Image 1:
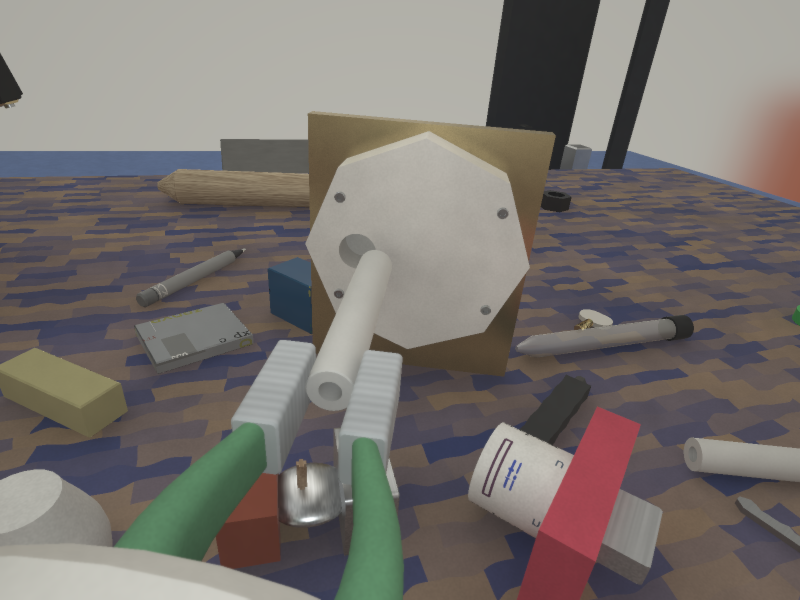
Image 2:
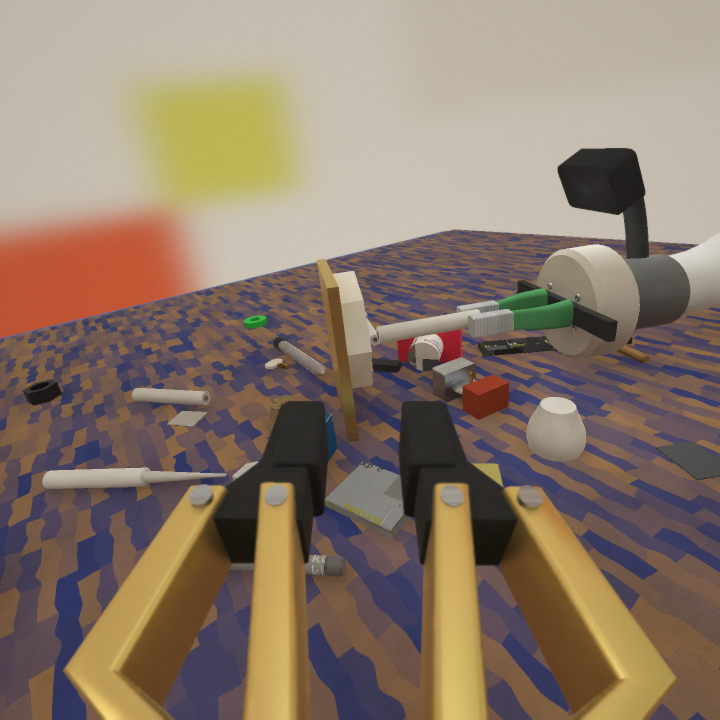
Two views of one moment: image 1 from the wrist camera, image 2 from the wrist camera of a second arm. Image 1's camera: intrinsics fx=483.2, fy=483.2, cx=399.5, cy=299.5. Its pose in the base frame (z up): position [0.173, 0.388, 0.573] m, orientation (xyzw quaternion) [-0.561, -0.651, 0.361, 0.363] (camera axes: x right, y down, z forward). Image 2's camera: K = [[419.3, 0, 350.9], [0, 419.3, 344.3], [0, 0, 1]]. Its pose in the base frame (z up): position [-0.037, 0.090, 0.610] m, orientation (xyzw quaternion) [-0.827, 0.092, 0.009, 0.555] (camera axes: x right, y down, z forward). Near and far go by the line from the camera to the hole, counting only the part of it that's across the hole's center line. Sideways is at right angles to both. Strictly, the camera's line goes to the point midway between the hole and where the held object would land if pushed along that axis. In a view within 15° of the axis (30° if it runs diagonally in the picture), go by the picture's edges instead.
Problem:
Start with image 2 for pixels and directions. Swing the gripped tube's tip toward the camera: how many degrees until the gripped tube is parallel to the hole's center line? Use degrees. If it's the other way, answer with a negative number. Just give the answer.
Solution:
0
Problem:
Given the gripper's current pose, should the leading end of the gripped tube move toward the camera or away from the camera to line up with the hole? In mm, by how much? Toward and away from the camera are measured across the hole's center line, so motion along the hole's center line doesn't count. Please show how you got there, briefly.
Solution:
Image 2: tip at (377, 335), hole at (366, 341)
Image 1: tip at (375, 265), hole at (357, 251)
Let g be the gap along the axis, d the offset away from image 2's camera, and s the offset downward in image 2
s ≈ -2.9 mm
In image 2 it looks 8.9 mm out along the axis: 0.99 g - 0.12 d = 8.9
In image 1 it looks 8.4 mm across the axis (right is positive): 1.0 d = 8.4
Solving: g = 10.0 mm, d = 8.4 mm
Answer: 8.4 mm toward
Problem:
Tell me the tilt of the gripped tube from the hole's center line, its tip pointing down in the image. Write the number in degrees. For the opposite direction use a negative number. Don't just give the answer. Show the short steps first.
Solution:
Tip at (377, 335)
50 mm back along its center line: (444, 323)
If it were straight, that would be at (445, 324)
The difference has a component of 0.8 px up in the image
At about 1.37 px/mm, that's 0.8 / 1.37 = 0.6 mm
Its rear end leans asin(0.6 / 50) = 1° that way, so its tip points down in the image
Answer: 1
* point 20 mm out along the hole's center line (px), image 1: (347, 272)
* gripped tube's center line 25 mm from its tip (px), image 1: (364, 295)
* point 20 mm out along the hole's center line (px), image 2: (394, 336)
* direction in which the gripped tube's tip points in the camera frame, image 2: [-0.98, 0.17, -0.09]
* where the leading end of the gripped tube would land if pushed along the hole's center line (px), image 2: (364, 337)
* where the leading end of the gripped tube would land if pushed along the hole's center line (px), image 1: (379, 255)
